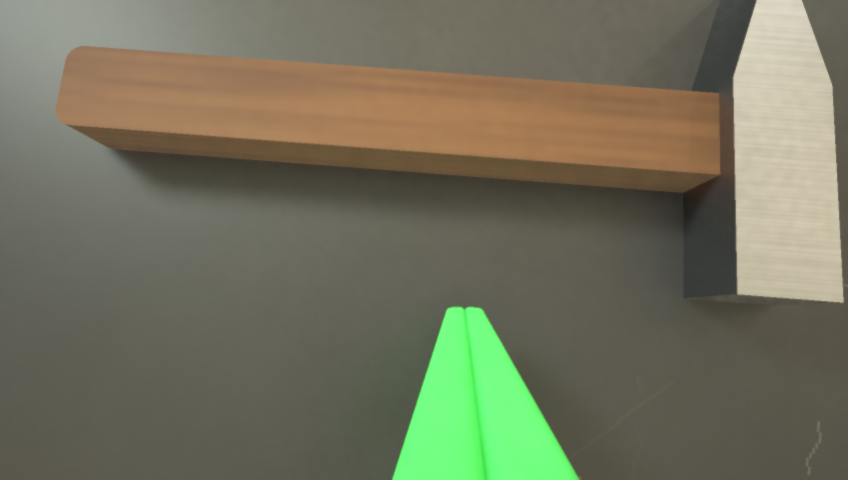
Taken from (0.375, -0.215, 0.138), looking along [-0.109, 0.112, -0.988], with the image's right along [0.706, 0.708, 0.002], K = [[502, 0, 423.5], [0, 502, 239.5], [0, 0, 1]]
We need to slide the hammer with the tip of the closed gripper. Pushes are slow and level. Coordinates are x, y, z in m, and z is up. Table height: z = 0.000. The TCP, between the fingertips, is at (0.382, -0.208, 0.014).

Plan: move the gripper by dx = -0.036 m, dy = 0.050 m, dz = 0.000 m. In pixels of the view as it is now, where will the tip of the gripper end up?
(498, 86)

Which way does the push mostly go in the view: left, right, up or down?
up

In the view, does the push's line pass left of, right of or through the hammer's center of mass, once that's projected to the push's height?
Left of it

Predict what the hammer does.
It slides, and turns clockwise by about 20° (seen from above).
